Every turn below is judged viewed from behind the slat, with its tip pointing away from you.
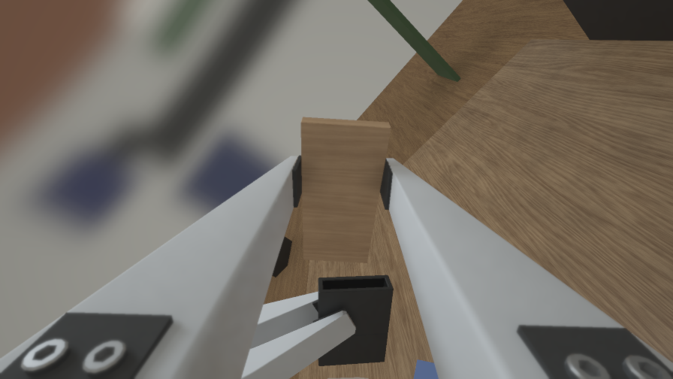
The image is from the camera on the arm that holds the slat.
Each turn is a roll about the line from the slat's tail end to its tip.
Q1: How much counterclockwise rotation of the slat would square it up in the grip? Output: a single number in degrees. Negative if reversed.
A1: 0
